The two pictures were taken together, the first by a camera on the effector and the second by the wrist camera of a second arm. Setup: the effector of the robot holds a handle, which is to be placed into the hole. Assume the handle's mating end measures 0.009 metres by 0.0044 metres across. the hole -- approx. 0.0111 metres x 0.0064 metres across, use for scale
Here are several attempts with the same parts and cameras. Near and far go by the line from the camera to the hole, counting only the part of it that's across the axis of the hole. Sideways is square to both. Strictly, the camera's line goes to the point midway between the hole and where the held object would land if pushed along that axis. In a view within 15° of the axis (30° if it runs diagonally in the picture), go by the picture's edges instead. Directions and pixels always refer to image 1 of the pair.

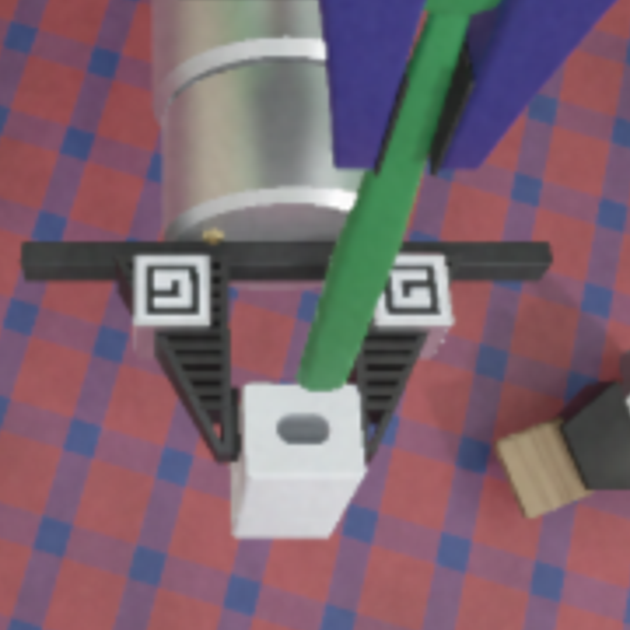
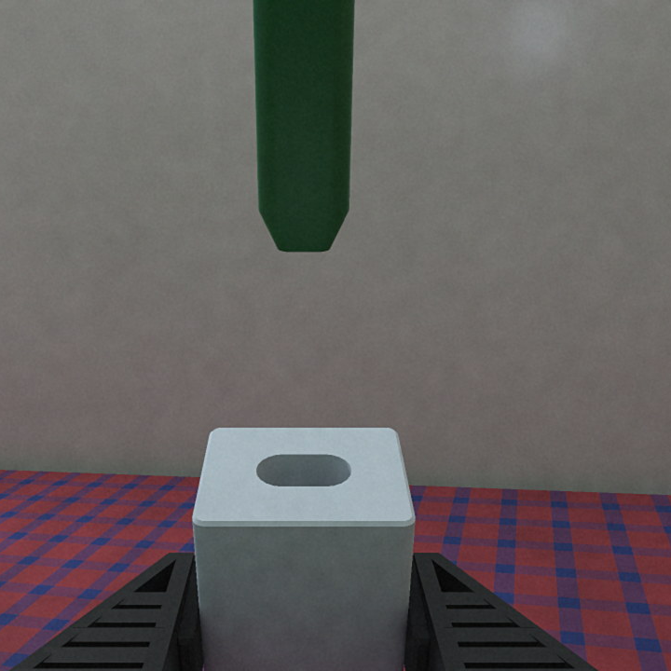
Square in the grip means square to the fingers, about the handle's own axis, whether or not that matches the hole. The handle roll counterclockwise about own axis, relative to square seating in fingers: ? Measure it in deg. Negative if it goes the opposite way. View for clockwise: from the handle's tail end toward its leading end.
0
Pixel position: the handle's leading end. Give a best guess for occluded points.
[318, 385]
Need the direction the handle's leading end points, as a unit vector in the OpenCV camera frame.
[0.01, 0.53, 0.85]

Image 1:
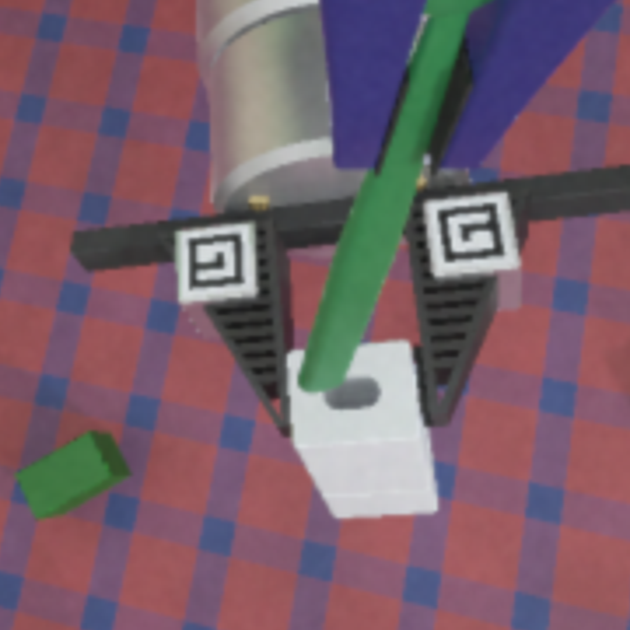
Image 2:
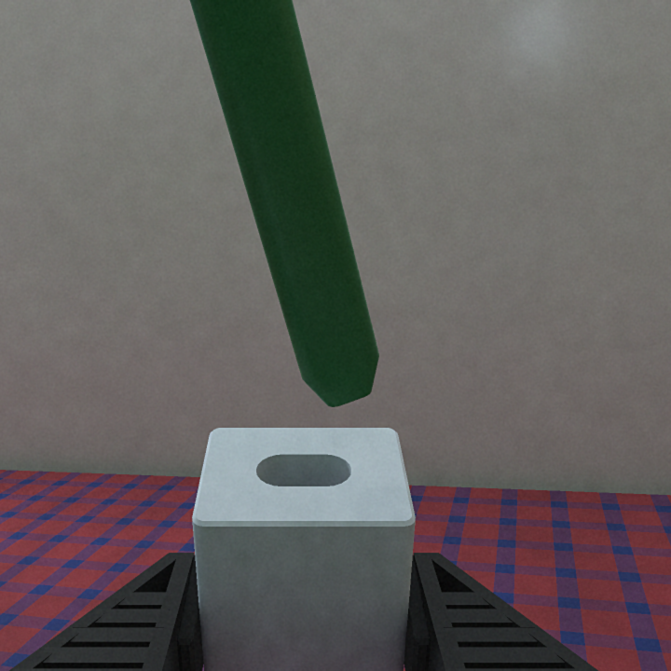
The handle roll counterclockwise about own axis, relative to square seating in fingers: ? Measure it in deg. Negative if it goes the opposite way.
+14
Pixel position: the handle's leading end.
[318, 385]
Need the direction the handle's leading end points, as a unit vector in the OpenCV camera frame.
[0.01, 0.53, 0.85]

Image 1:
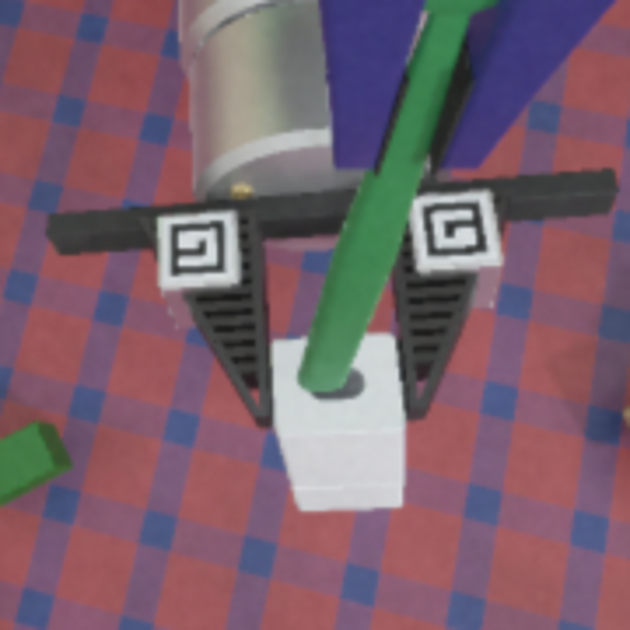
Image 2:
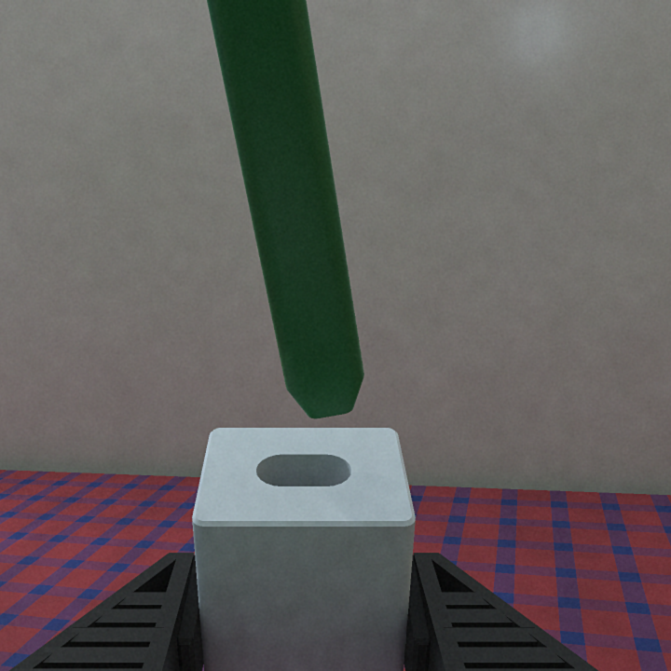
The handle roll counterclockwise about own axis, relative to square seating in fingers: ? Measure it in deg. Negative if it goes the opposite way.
+3
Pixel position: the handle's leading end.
[318, 385]
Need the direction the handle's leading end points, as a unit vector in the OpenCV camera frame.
[0.01, 0.53, 0.85]

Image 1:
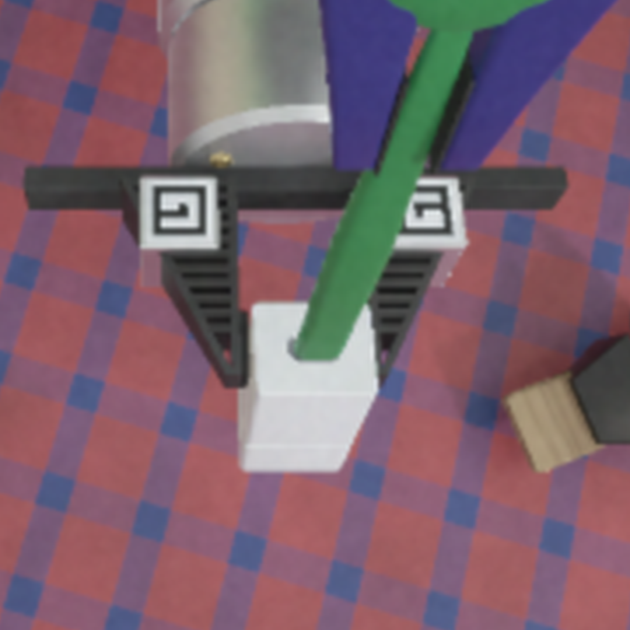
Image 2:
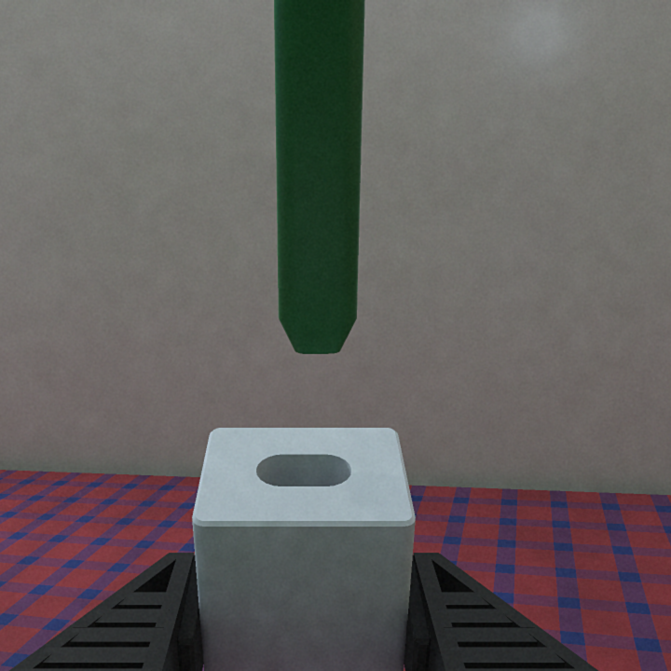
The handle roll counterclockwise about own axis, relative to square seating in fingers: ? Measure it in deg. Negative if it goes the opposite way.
+1
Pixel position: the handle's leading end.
[315, 354]
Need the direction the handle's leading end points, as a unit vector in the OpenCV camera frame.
[0.01, 0.47, 0.88]
